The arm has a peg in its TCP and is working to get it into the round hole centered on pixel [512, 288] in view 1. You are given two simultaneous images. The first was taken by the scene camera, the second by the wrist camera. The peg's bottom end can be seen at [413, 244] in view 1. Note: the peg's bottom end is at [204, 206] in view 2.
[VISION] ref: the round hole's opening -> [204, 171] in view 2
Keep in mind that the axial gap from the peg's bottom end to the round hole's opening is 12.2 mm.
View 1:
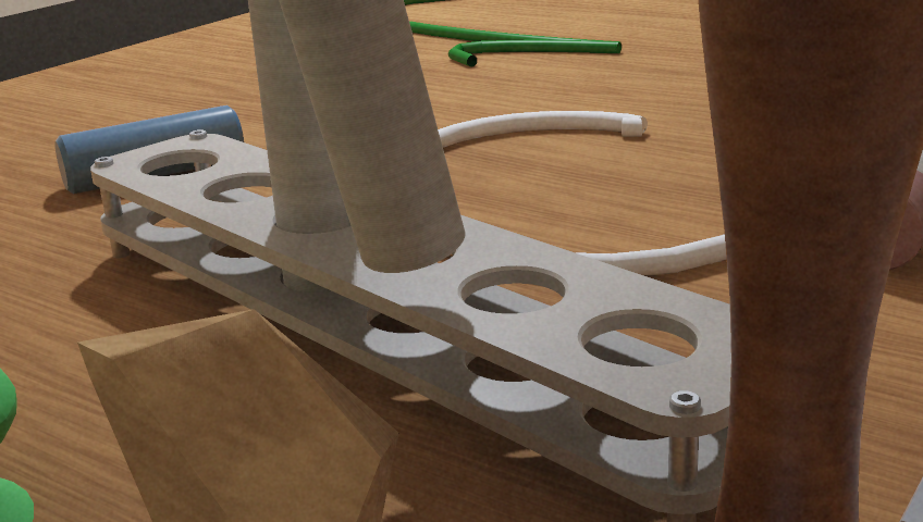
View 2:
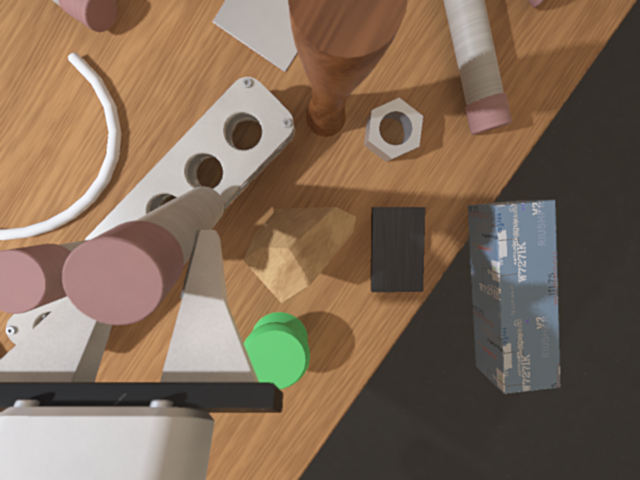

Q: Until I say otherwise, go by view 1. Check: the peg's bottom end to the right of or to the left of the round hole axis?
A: left

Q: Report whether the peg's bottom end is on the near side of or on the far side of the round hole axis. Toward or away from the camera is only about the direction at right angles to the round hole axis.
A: near side

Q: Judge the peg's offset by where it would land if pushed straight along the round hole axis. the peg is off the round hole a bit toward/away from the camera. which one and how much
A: toward, 2.4 mm

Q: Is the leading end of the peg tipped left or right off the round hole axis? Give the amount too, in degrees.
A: 10° right

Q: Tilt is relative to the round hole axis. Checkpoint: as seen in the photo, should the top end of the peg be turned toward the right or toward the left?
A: right

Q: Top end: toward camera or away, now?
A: toward

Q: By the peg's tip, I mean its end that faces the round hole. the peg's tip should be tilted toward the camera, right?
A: yes

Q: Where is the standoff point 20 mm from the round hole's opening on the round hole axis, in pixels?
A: [509, 198]

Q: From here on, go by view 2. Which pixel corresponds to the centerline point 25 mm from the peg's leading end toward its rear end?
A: [192, 215]

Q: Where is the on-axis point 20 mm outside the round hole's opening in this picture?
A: [191, 168]

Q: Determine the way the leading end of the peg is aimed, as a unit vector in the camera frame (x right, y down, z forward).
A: [-0.13, -0.26, 0.96]

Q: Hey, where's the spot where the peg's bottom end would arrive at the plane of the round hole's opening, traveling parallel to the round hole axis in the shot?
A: [210, 205]

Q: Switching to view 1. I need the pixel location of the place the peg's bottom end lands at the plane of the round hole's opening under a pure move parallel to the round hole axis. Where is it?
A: [417, 299]
